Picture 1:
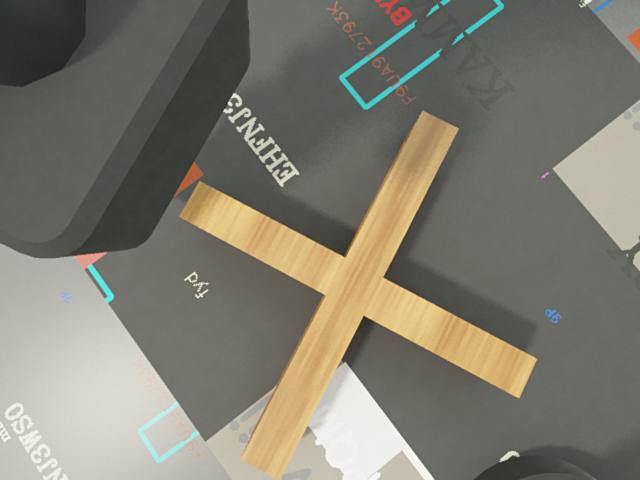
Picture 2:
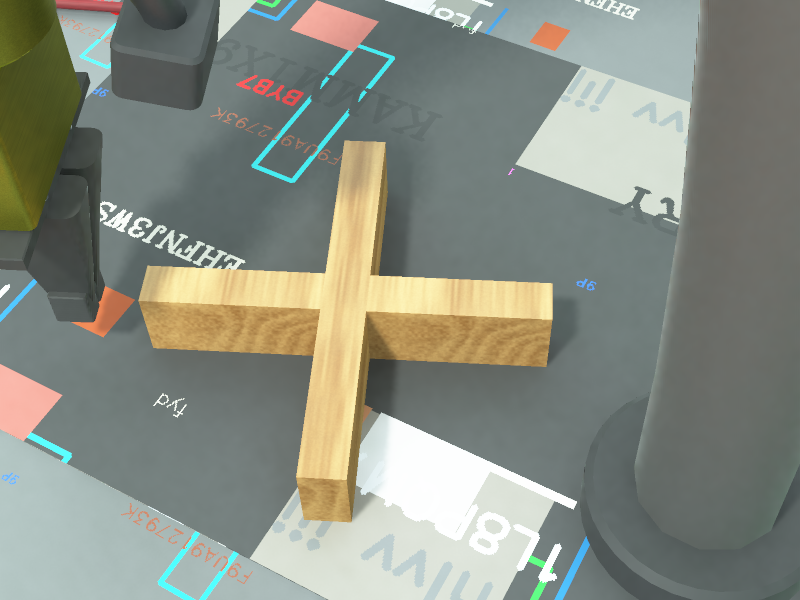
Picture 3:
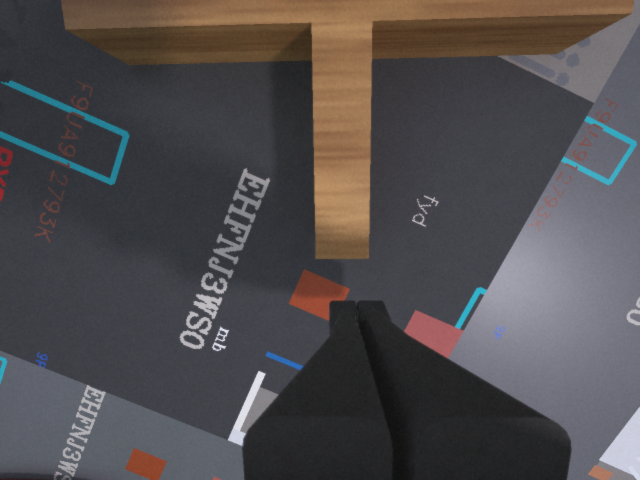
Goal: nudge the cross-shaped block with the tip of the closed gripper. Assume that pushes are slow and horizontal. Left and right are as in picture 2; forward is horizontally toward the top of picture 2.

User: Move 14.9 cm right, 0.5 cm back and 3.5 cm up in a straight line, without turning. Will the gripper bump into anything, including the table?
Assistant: Yes
